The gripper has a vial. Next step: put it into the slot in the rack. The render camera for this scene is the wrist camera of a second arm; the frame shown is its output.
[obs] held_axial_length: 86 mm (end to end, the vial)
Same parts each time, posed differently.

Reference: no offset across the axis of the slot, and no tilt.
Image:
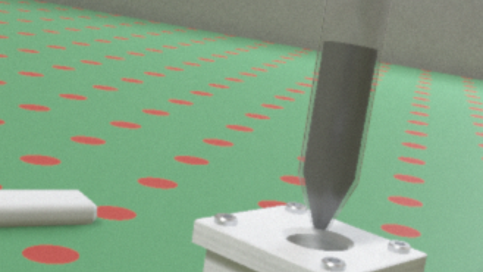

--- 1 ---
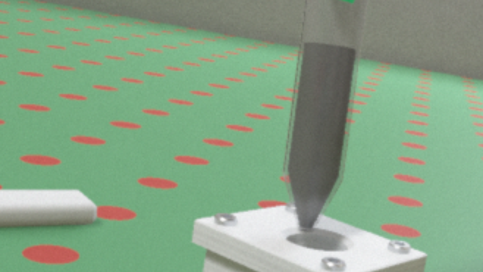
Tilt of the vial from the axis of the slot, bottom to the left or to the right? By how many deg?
2 degrees right
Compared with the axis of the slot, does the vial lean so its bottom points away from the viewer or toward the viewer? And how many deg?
9 degrees toward
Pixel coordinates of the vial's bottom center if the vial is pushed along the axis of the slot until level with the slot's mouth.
(304, 234)
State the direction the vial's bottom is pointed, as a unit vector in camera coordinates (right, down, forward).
[-0.14, 0.99, 0.09]

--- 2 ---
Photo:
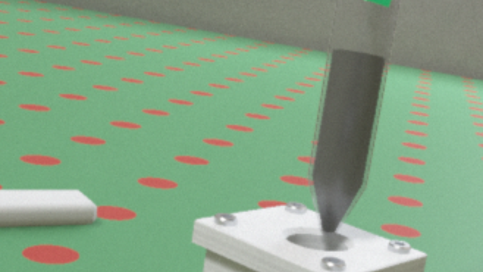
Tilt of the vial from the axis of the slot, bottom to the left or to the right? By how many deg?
0 degrees
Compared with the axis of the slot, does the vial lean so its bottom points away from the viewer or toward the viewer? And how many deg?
0 degrees
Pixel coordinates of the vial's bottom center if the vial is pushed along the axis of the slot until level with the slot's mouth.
(327, 234)
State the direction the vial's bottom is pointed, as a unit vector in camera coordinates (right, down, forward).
[-0.16, 0.95, 0.25]
